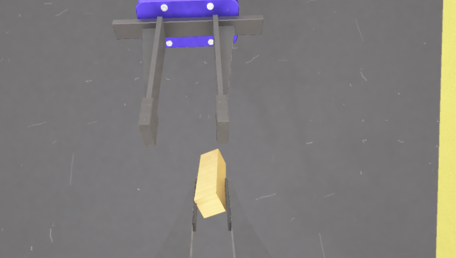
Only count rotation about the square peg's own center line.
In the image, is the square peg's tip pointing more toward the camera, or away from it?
Away
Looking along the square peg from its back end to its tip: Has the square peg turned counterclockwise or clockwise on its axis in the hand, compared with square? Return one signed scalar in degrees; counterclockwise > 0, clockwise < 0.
23.8
